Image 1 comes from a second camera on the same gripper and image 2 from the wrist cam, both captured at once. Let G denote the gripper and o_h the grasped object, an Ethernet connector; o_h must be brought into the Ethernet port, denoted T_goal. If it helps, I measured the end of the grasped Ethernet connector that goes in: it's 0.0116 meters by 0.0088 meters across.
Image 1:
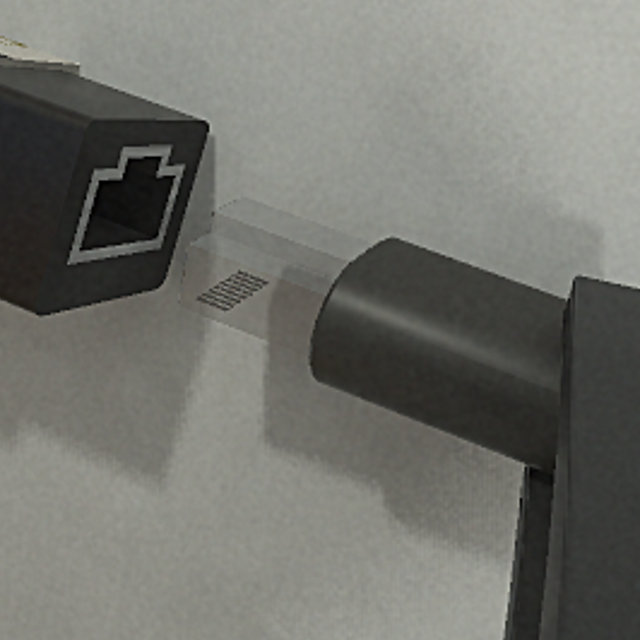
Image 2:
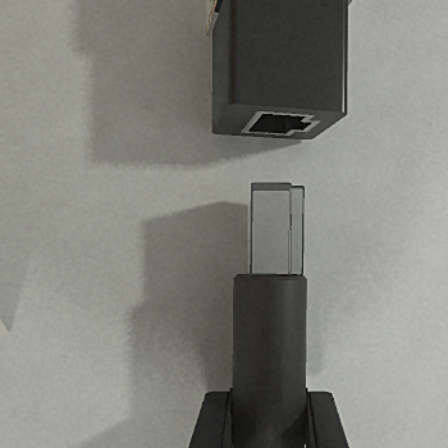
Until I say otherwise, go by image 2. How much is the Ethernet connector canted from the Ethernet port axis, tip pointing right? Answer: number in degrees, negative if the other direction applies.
0

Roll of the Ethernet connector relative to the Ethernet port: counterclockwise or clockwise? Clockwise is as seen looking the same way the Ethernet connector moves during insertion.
Counterclockwise

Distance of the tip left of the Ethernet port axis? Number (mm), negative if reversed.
+0.6

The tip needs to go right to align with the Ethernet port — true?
Yes

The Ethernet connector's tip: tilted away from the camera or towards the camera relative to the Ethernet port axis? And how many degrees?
1° towards

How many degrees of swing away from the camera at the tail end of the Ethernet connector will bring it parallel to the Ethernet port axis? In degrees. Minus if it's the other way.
-1
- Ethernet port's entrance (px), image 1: (129, 211)
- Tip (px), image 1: (217, 253)
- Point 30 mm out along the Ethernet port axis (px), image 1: (395, 313)
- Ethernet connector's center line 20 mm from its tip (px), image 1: (401, 322)
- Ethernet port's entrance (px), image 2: (275, 124)
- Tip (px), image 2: (271, 186)
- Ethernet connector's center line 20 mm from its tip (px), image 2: (269, 304)
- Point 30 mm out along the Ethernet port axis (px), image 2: (274, 299)
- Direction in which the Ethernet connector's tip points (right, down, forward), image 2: [0.01, -1.00, -0.02]
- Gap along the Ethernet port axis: 10.7 mm
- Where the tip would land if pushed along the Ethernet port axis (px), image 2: (271, 123)
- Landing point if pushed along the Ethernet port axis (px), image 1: (126, 218)
